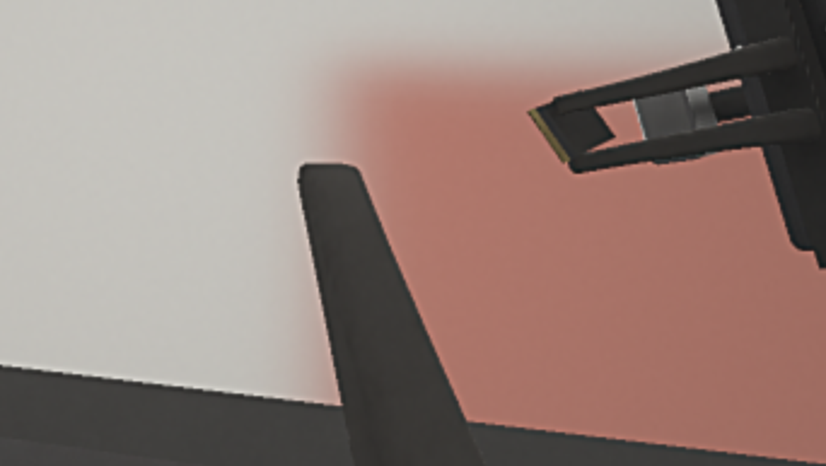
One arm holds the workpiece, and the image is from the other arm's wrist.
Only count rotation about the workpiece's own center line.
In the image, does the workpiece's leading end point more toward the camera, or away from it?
Toward
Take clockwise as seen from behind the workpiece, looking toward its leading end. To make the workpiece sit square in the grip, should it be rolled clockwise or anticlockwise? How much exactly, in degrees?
19° anticlockwise
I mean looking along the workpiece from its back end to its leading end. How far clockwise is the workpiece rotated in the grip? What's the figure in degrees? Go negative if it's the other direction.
+19
